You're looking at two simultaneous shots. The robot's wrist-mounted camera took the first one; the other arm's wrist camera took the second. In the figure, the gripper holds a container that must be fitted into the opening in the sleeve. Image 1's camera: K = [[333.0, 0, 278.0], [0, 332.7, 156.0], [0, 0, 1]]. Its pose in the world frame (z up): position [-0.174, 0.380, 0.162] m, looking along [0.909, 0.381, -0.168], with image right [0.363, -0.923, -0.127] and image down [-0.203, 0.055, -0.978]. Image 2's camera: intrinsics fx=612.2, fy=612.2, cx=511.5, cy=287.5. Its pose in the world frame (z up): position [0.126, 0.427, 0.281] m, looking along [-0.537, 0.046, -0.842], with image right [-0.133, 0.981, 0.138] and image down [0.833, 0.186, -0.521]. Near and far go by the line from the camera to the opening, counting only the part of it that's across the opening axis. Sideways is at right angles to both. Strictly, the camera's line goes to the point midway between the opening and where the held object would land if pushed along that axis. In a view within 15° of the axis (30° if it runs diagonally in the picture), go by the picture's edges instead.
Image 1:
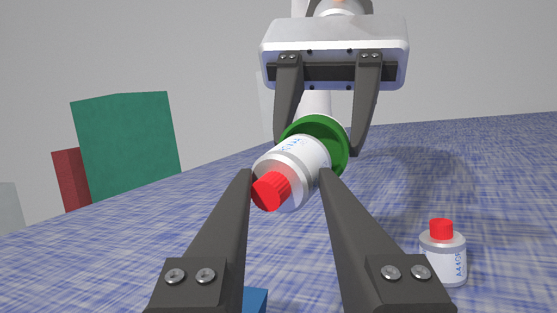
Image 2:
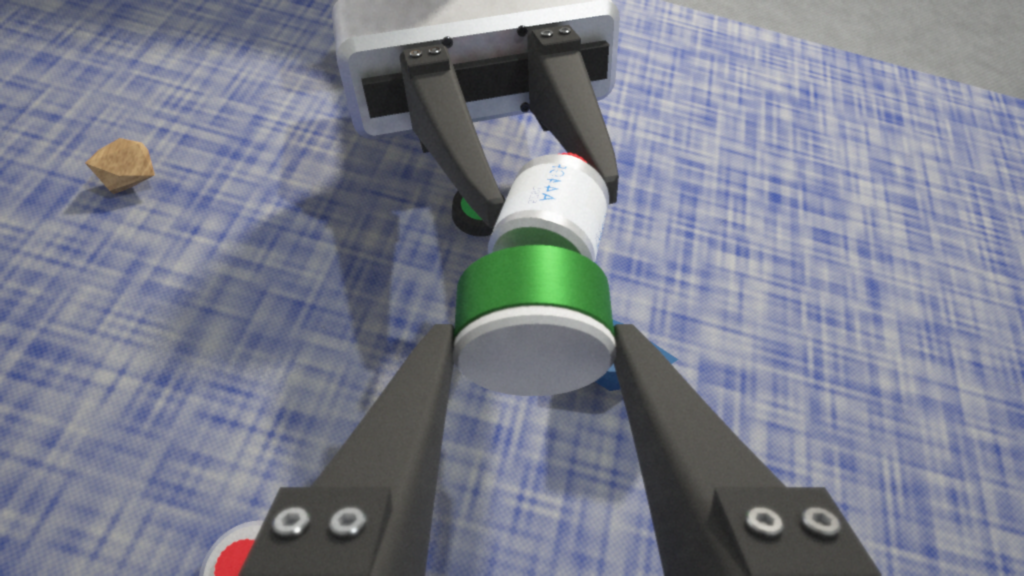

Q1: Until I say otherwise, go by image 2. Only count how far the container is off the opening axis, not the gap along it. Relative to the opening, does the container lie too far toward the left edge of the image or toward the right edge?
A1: It lies too far toward the right edge.

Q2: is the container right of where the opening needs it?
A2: yes

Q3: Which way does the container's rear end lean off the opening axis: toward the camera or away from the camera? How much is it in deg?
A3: away, 9°

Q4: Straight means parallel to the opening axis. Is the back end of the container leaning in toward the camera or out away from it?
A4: away

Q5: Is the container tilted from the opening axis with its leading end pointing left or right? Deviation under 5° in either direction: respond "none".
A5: left

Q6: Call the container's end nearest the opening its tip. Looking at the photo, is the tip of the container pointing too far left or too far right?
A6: It's pointing too far left.

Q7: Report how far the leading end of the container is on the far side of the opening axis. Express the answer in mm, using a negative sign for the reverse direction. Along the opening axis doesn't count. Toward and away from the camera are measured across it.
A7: 1.0

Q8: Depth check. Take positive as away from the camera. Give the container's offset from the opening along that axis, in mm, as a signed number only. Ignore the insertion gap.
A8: +1.0

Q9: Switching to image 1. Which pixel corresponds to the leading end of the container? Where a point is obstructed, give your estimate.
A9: x=305, y=159

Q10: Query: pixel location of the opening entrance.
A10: x=311, y=153

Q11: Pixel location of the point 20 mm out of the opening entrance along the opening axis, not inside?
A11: x=306, y=162

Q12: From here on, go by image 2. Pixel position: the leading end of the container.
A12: x=538, y=263

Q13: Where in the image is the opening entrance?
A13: x=532, y=293

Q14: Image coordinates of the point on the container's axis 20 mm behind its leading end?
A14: x=551, y=223

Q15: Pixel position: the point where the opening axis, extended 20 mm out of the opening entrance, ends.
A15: x=531, y=241

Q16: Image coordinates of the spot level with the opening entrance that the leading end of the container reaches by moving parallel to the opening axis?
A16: x=539, y=294

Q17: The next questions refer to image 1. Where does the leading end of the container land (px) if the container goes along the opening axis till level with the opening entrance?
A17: x=308, y=154

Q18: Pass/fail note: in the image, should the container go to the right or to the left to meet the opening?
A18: To the right

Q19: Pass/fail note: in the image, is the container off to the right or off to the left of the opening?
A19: Off to the left
